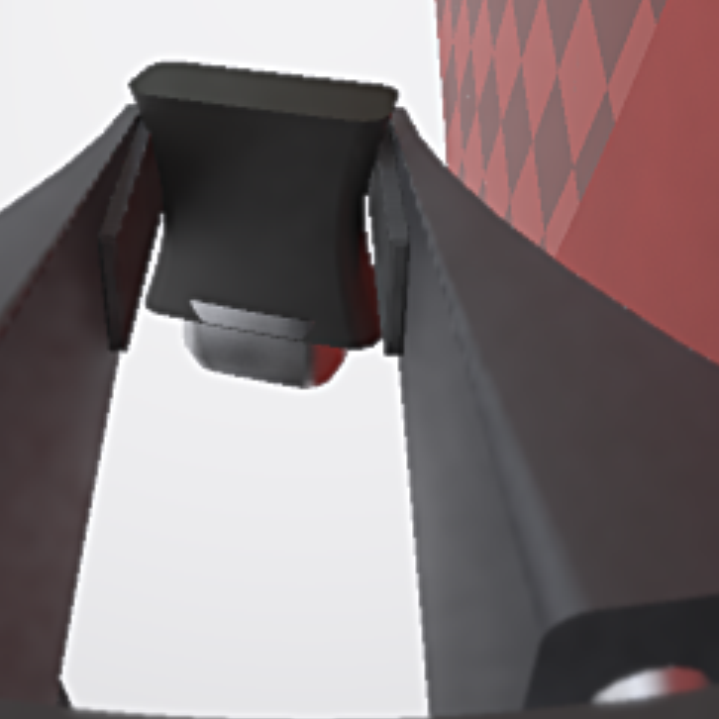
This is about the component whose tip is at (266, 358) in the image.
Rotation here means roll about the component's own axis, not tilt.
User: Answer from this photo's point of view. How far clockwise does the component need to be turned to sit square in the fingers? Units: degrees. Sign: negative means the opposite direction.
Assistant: -16
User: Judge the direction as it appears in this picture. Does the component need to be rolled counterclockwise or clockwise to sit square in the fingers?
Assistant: Counterclockwise
